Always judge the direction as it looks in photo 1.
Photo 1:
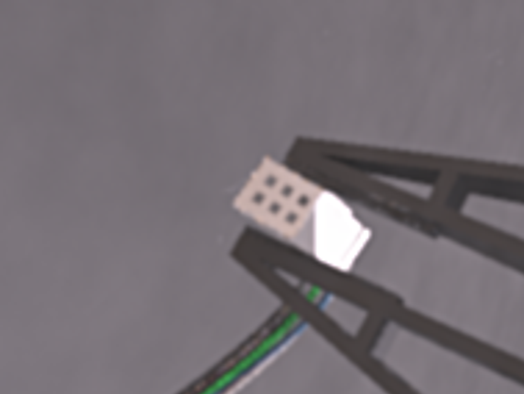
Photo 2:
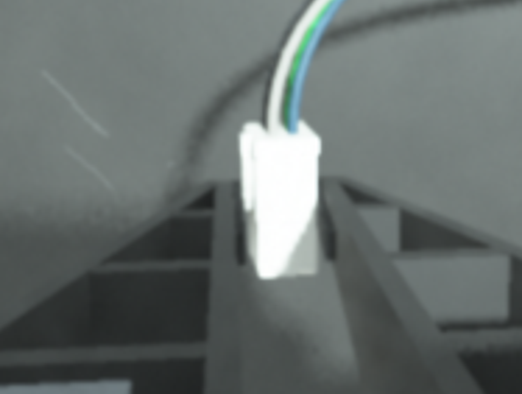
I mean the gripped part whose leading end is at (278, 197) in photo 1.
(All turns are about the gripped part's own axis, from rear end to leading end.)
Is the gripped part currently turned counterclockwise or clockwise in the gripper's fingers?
Clockwise
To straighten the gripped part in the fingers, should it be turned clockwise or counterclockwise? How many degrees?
Counterclockwise, 6 degrees
